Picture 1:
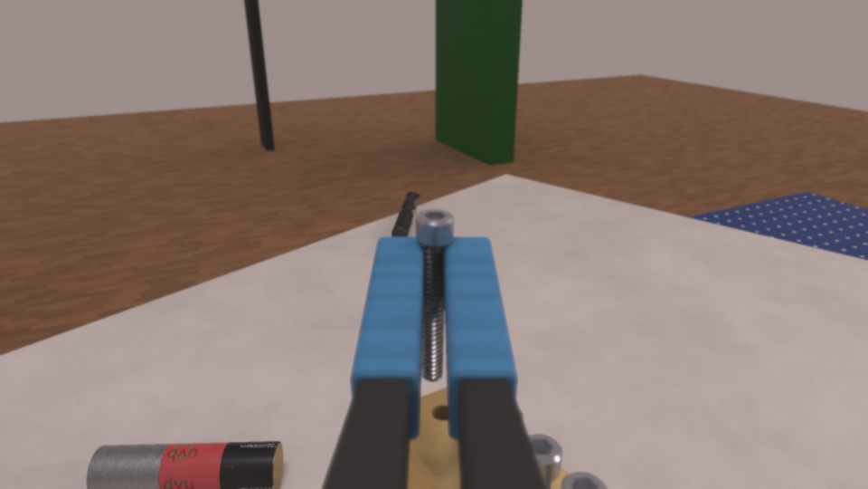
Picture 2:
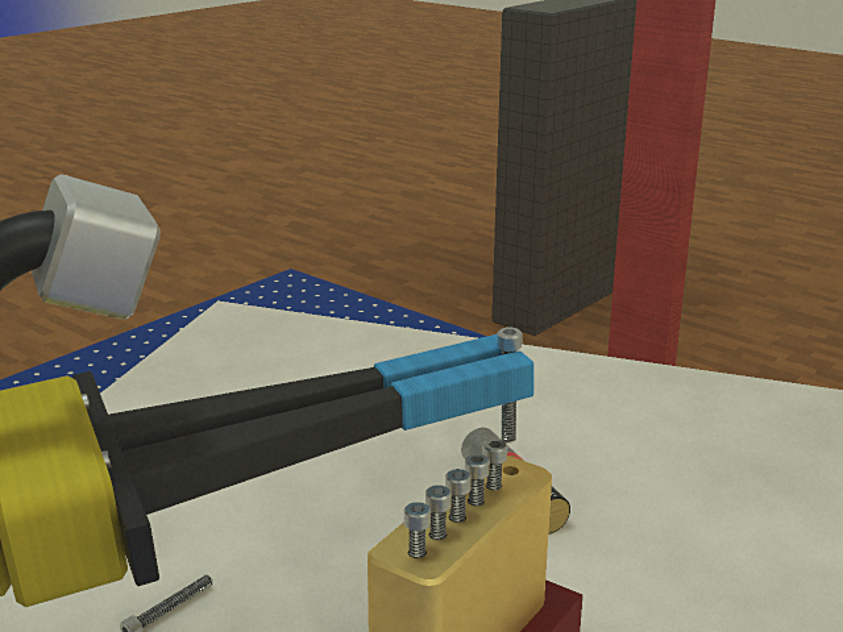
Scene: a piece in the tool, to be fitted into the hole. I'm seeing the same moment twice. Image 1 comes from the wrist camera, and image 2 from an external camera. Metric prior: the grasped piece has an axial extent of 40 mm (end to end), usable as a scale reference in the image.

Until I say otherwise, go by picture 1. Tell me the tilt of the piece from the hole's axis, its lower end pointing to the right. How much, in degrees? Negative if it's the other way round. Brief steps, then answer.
Lower end at (432, 375)
30 mm back along its center line: (434, 258)
If it were straight, that would be at (432, 255)
The difference has a component of 2.3 px to the right
At about 4.84 px/mm, that's 2.3 / 4.84 = 0.5 mm
Its back end leans asin(0.5 / 30) = 1° that way, so its lower end points to the left
So: -1

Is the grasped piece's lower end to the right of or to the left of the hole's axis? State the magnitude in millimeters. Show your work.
Lower end at (432, 375), hole at (443, 412)
Gap along the axis ≈ 10.3 mm
Pushed straight in, it lands at (432, 412)
Its miss has a component of 11.1 px to the left
Scale that way ≈ 4.26 px/mm
Offset = 11.1 / 4.26 = 2.6 mm
So: 2.6 mm left

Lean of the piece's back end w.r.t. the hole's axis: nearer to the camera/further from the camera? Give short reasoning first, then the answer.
Lower end at (432, 375)
30 mm back along its center line: (434, 258)
If it were straight, that would be at (432, 255)
The difference has a component of 2.5 px nearer to the camera
At about 2.02 px/mm, that's 2.5 / 2.02 = 1.2 mm
Its back end leans asin(1.2 / 30) = 2° that way, so its lower end points further from the camera
So: nearer
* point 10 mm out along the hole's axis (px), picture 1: (443, 377)
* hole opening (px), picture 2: (510, 470)
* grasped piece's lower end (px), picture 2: (508, 439)
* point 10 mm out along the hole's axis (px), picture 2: (511, 444)
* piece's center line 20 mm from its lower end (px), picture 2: (509, 386)
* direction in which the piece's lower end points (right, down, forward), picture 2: [0.03, 0.90, 0.44]
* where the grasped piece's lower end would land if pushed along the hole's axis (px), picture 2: (507, 466)

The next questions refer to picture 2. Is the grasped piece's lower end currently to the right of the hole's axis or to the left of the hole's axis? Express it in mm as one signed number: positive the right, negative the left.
-1.1

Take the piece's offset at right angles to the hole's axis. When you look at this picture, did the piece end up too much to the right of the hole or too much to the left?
left
